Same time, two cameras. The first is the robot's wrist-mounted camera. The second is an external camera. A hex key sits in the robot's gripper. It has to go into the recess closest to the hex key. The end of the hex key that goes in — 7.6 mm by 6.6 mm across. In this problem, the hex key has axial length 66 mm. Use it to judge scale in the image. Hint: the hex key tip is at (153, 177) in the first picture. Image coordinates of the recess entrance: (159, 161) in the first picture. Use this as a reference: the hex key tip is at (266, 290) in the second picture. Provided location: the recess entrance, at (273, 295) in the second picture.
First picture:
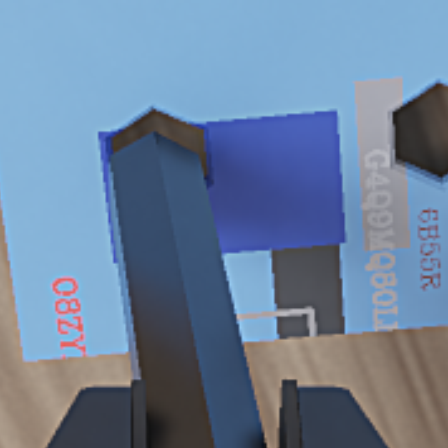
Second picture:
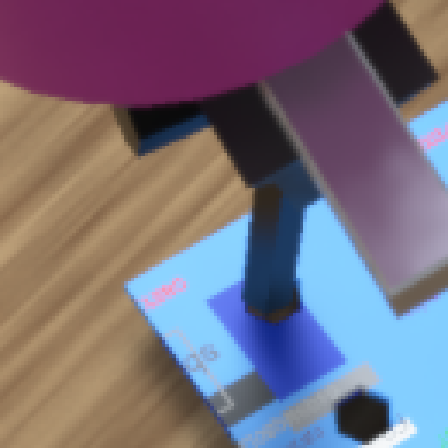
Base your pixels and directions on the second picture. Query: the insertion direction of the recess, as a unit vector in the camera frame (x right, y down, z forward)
[-0.03, 0.58, 0.81]
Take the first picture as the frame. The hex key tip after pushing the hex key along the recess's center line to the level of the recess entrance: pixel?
(153, 170)
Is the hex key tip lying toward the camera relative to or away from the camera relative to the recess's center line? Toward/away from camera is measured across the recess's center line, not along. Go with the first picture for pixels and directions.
Away
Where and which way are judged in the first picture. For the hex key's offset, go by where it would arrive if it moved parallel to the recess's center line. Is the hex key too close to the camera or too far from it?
Too far
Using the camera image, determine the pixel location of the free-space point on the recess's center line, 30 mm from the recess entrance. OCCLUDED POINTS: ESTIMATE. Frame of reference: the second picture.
(276, 174)
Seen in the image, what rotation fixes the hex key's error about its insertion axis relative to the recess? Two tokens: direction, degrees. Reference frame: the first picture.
anticlockwise 6
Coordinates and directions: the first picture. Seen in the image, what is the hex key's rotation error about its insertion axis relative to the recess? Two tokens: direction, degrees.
clockwise 6
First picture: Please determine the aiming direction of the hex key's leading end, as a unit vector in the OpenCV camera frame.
[-0.06, -0.49, 0.87]
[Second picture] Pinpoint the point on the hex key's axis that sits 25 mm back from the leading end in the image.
(278, 202)
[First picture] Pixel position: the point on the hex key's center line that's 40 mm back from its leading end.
(201, 439)
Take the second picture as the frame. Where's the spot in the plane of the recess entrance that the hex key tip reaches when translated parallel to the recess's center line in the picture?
(266, 295)
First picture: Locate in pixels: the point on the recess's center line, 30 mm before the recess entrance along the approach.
(153, 344)
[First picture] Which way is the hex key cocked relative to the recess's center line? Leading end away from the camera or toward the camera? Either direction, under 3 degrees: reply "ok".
ok
